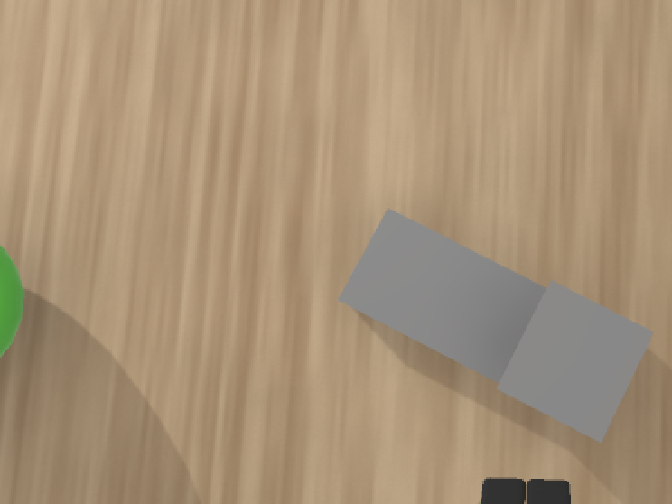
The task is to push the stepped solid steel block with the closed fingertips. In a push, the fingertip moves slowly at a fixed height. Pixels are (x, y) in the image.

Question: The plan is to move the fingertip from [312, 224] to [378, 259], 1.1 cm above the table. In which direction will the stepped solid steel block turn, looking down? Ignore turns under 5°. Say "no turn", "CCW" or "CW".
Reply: no turn
